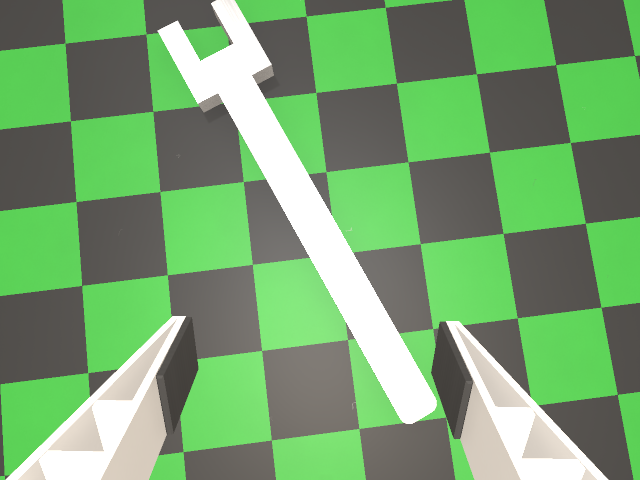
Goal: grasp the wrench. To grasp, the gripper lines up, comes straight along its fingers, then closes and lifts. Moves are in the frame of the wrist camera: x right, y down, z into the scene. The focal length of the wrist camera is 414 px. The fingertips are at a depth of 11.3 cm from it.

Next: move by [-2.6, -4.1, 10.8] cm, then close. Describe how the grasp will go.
A finger hits the wrench on the way in.
